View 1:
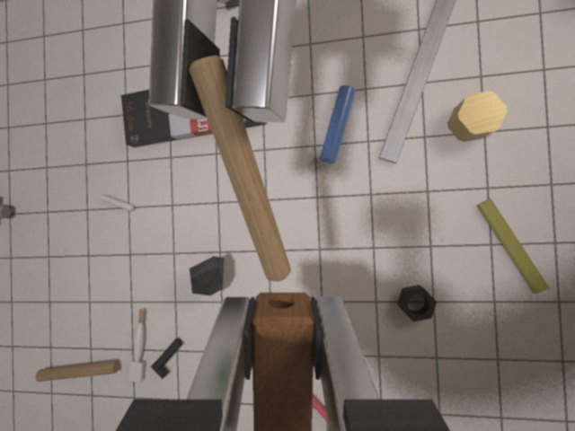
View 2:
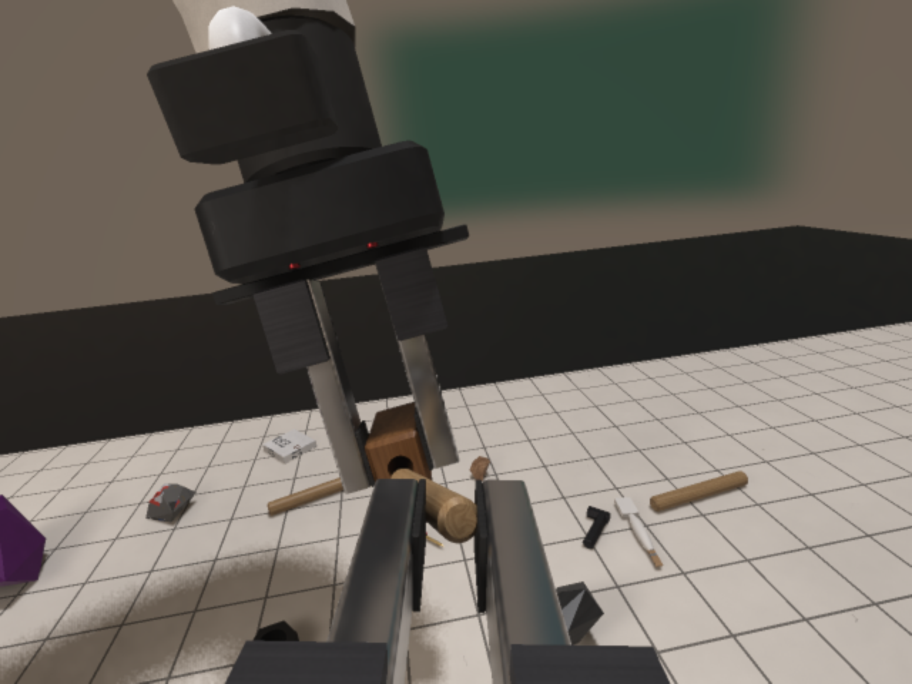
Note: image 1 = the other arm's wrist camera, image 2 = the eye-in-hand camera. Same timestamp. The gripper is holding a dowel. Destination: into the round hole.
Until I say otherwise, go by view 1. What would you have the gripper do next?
Tilt the dowel's back end 16 degrees right and 13 degrees away from the camera, pivoting on its tip. Move the dowel 1.0 mm right and 2.0 mm toward the camera. Then guide it straight in.

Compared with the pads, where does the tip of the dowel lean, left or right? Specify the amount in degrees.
Right, 15 degrees
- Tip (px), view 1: [279, 275]
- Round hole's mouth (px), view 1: [281, 302]
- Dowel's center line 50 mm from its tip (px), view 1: [243, 171]
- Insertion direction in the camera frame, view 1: [0.00, 0.98, 0.19]
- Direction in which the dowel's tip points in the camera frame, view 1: [0.27, 0.88, 0.40]
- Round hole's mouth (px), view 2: [400, 468]
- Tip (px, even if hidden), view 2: [402, 482]
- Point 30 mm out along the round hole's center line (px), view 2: [397, 497]
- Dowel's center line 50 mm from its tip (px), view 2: [427, 498]
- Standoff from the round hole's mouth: 12.0 mm
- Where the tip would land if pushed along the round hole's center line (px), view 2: [403, 471]
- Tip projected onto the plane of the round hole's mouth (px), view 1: [279, 300]

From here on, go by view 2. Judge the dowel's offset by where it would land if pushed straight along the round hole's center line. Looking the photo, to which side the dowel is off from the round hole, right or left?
Right

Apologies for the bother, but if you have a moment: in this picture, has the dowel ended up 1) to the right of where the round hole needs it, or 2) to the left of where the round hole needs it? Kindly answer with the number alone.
1
